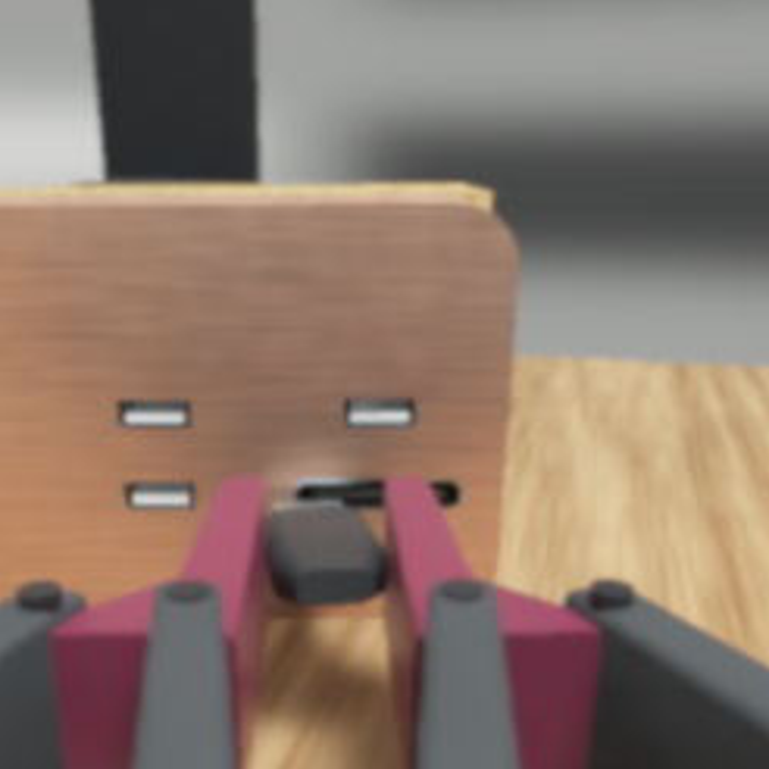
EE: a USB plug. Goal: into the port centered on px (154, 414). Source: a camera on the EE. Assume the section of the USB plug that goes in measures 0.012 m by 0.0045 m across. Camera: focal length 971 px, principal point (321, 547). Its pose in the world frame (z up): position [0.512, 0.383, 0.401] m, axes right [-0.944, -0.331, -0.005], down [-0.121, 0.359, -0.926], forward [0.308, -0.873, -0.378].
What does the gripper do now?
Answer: Swing the USB plug's rear end 4.2 degrees left and 7.9 degrees away from the camera, pivoting on its tip. Shift the USB plug 29.8 mm left and 8.1 mm toward the camera. Then guide it straight in.

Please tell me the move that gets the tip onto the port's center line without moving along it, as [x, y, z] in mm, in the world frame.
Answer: [24.4, 8.5, 16.8]

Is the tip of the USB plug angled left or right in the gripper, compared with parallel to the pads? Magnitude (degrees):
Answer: left, 6.4 degrees

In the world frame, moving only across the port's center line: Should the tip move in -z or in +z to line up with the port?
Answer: +z

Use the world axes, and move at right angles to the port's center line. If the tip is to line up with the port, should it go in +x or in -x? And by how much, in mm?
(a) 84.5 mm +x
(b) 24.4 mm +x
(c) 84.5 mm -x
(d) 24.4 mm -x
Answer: b

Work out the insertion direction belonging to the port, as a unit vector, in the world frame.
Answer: [0.33, -0.94, 0.00]

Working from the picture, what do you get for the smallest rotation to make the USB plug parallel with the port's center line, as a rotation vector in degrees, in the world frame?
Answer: [-6, -2, -6]

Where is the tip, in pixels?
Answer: (306, 513)

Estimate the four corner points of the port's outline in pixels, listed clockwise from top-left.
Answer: (115, 399), (190, 399), (191, 428), (118, 428)

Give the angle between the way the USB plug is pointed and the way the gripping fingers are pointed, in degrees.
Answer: 8.9 degrees

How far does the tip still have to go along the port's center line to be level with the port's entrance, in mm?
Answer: 3.6 mm

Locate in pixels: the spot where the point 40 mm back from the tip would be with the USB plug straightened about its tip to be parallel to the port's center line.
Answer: (302, 616)

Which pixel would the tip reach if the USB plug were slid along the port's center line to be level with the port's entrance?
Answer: (307, 506)
